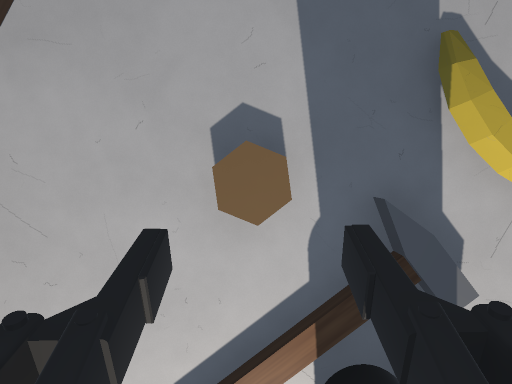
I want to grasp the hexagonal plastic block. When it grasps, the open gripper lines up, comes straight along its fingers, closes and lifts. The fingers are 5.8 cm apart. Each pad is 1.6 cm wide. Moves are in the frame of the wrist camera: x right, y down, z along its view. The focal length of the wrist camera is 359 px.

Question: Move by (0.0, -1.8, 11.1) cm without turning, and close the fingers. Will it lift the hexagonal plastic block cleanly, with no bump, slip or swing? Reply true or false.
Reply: false

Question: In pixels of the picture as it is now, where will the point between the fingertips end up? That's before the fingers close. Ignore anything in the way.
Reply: (256, 193)

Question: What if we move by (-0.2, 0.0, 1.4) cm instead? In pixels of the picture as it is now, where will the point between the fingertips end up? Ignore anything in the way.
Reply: (251, 242)

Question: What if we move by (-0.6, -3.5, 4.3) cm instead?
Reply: (242, 155)

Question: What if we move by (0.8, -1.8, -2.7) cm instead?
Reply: (288, 192)

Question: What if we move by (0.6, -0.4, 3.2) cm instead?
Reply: (271, 226)
